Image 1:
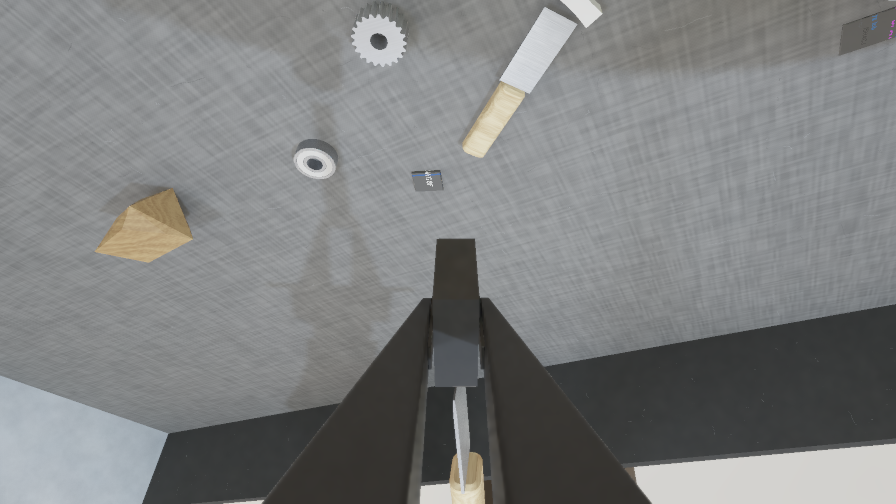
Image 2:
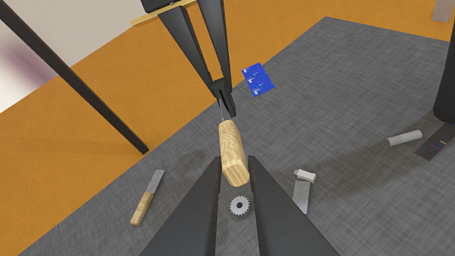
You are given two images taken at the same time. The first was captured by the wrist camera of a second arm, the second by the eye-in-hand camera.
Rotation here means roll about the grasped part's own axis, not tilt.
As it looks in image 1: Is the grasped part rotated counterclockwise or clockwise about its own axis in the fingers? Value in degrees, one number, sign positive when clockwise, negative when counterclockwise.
25
